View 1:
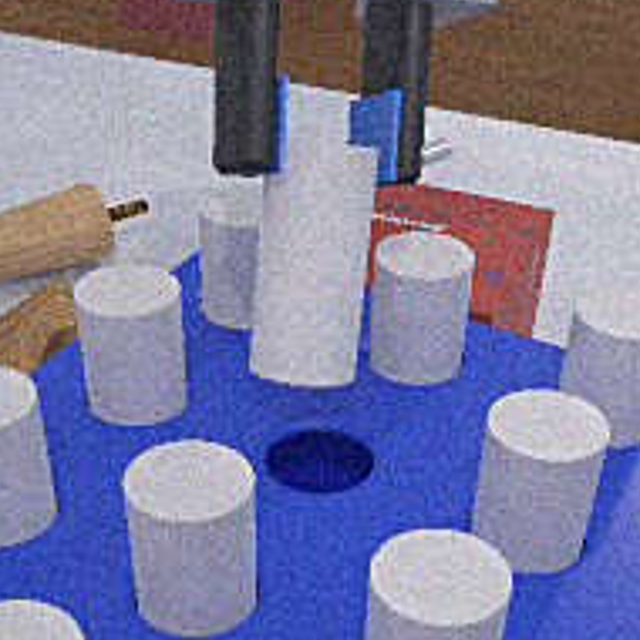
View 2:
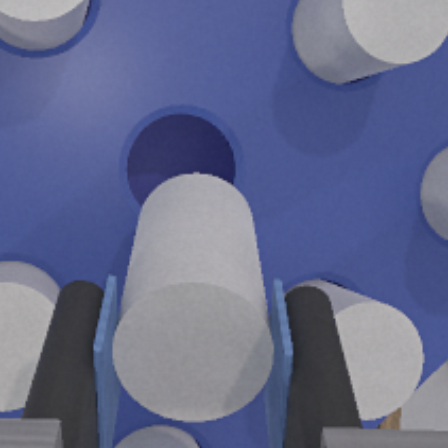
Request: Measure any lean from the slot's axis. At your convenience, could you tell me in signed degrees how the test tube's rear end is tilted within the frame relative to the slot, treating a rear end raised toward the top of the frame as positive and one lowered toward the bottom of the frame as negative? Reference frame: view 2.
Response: -18°
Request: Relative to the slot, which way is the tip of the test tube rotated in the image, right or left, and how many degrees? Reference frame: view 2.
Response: Right, 11 degrees
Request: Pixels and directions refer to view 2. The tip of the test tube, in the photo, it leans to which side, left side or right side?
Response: right
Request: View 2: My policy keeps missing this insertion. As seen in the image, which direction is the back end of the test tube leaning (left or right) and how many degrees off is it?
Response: Left, 11 degrees
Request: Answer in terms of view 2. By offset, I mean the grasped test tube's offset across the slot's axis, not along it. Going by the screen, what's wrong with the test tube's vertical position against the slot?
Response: It's low
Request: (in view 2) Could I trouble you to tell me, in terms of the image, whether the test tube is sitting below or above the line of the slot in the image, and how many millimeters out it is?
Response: Below, 12.3 mm
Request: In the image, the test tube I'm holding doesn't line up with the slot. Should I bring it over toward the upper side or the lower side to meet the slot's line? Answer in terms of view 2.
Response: upper
